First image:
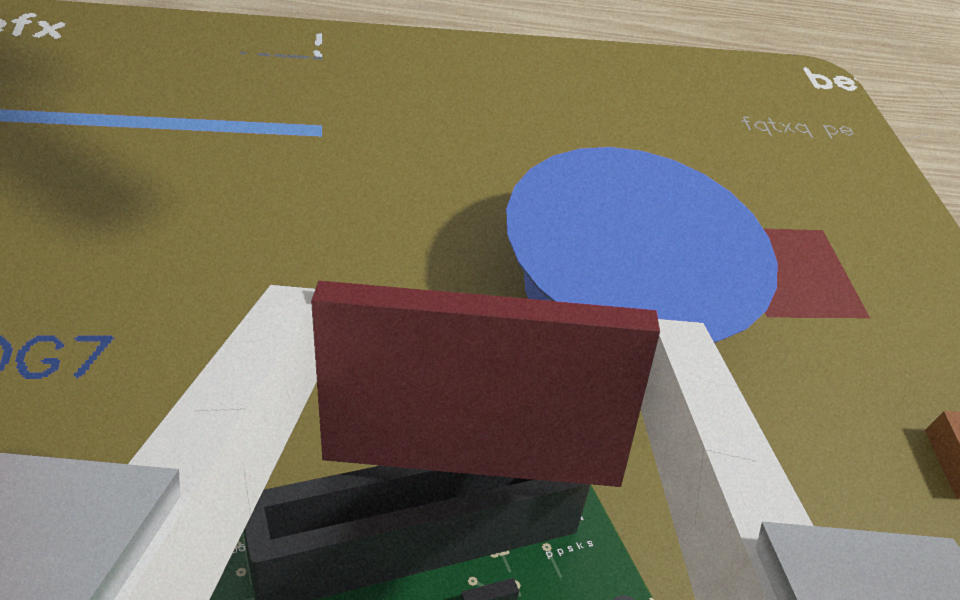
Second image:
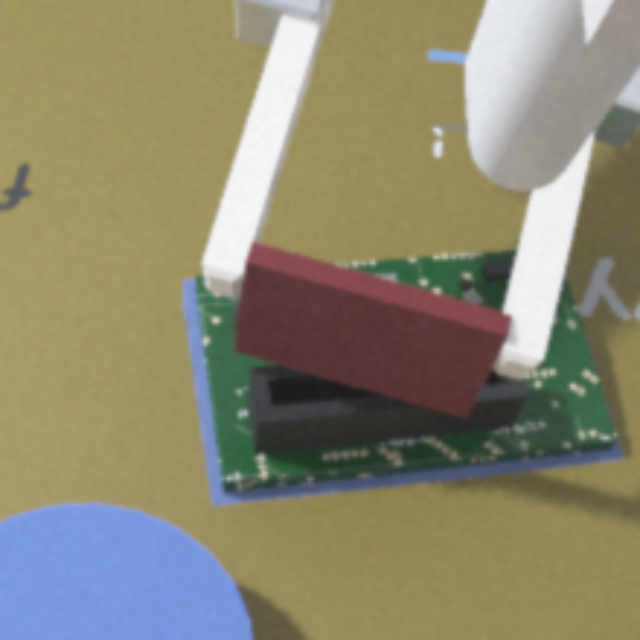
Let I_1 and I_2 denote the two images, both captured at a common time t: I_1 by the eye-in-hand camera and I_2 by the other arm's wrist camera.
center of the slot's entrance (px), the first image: (422, 488)
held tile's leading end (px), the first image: (472, 463)
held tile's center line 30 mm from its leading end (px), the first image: (483, 337)
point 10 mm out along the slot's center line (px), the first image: (425, 452)
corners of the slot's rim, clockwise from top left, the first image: (263, 506), (553, 444), (568, 472), (270, 539)
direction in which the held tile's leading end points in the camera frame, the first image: [-0.06, 0.79, 0.61]
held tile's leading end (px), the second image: (352, 375)
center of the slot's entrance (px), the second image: (390, 381)
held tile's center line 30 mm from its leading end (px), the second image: (374, 305)
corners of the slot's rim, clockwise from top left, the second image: (267, 379), (503, 357), (510, 383), (271, 406)
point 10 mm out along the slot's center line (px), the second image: (397, 358)
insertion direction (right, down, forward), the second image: [-0.06, 0.50, 0.86]
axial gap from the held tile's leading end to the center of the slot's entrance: 4.3 mm
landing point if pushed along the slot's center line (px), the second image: (350, 385)
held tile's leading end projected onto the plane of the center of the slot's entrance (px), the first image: (470, 478)
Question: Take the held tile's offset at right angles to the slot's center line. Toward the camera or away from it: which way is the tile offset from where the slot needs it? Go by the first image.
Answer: Away
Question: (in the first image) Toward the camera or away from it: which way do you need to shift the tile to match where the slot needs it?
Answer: Toward
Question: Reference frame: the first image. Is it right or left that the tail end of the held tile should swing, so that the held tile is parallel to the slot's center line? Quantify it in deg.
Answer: right, 2°
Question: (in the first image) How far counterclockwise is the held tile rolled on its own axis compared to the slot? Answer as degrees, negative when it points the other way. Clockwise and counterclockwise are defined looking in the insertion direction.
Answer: -23
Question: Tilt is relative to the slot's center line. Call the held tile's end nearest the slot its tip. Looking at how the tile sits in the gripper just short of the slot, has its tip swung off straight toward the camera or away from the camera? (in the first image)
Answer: Its tip has swung 2° toward the camera.
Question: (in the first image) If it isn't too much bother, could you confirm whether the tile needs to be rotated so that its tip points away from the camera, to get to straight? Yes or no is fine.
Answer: Yes
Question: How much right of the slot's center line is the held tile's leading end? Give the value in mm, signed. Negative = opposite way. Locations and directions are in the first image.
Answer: 8.4
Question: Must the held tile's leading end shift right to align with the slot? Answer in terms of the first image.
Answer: no
